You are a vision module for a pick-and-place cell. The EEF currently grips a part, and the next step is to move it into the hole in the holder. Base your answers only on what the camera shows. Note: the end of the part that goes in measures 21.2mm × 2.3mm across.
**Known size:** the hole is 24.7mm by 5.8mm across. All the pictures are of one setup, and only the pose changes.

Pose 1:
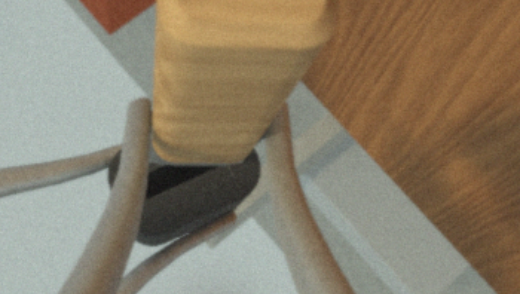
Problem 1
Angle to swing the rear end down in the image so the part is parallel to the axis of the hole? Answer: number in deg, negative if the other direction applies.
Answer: 0

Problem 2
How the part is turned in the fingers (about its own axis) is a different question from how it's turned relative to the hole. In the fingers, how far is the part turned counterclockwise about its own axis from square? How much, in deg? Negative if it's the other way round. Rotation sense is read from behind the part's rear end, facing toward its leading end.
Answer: 0

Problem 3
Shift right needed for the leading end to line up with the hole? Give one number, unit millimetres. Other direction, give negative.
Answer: -0.4

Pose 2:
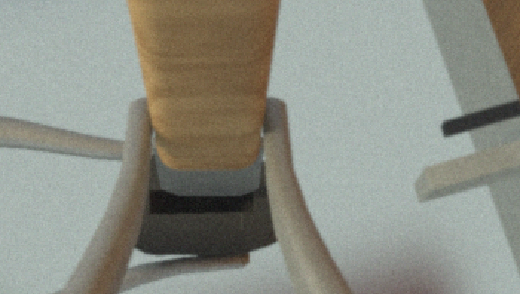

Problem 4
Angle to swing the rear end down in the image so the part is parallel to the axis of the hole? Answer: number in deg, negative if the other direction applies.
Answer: 15

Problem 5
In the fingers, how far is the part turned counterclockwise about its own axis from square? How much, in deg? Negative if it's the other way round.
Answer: 0

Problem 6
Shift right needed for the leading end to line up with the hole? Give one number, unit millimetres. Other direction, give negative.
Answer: -3.0

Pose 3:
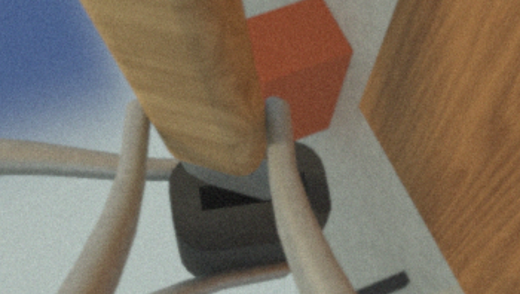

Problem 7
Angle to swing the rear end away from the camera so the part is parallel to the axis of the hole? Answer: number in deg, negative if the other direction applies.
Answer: 2

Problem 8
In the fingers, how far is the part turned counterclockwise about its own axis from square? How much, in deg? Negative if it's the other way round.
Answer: -19

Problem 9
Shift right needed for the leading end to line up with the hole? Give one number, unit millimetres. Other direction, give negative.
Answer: 3.8
